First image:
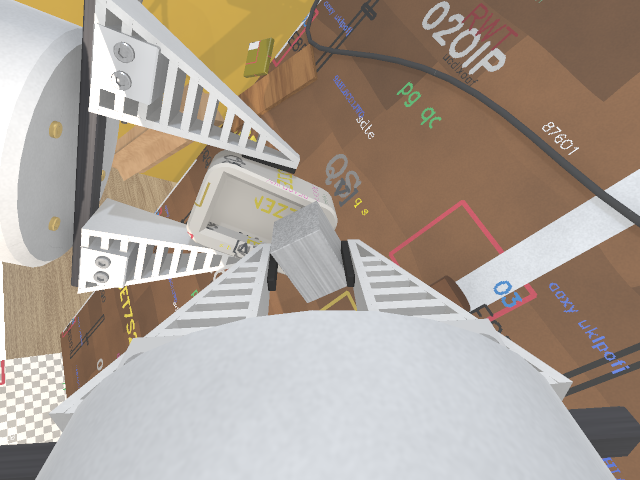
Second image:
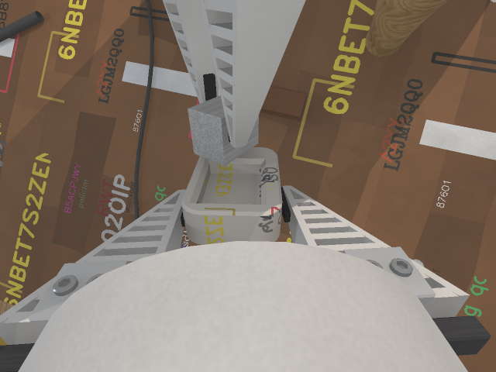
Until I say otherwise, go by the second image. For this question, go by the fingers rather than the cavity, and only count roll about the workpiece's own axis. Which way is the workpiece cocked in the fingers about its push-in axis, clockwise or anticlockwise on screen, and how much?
anticlockwise, 26°
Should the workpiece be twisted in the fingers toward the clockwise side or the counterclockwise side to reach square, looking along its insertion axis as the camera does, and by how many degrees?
the clockwise side, 26 degrees
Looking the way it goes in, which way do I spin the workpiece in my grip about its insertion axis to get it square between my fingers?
Clockwise
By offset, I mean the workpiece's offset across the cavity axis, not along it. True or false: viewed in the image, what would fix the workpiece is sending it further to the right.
True
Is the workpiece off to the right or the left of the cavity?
It's off to the left.
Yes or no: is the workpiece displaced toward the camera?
No
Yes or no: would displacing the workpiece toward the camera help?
Yes
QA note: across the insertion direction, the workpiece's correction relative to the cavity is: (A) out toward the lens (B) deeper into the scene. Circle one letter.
A
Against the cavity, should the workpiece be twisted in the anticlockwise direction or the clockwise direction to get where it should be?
anticlockwise
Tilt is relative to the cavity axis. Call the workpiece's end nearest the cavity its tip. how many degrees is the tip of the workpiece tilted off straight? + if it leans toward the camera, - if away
-3°
